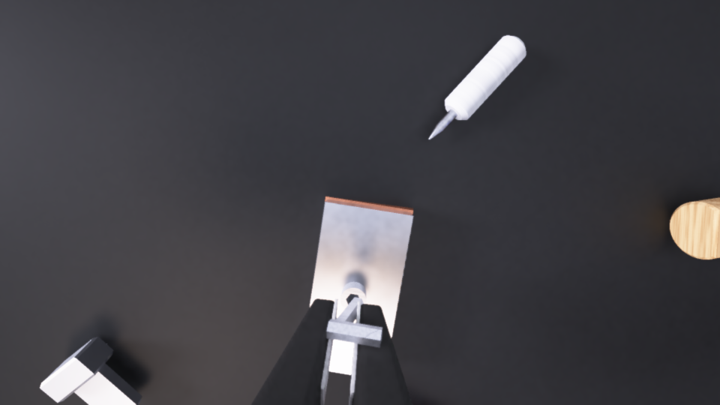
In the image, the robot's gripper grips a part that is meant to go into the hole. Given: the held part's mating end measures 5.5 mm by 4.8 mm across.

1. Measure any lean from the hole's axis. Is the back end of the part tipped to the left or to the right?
left

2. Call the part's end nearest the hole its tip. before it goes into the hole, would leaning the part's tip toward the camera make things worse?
no

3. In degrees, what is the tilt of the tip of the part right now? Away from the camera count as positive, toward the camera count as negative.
+9°

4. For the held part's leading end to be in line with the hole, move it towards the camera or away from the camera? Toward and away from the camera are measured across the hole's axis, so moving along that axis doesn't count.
away

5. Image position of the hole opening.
[353, 300]

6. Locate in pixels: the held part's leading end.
[357, 303]

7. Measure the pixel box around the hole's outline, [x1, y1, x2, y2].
[346, 293, 360, 307]

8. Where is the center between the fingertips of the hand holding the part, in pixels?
[347, 311]

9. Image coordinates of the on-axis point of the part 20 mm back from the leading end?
[348, 316]

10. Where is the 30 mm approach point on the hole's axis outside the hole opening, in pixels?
[349, 334]

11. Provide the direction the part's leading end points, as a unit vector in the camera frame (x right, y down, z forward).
[0.17, 0.05, 0.98]

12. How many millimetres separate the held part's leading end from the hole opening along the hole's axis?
10.3 mm

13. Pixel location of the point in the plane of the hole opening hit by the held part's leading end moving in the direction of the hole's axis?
[358, 294]
